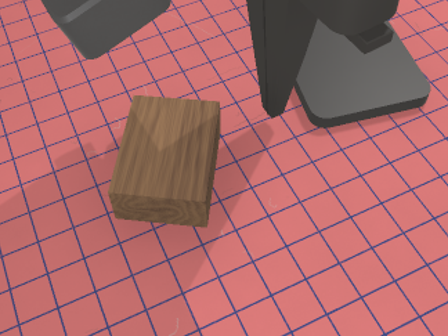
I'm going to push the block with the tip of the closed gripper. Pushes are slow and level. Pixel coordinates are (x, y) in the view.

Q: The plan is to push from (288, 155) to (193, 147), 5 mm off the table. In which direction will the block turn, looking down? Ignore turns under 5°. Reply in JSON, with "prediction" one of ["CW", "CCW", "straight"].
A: {"prediction": "CCW"}
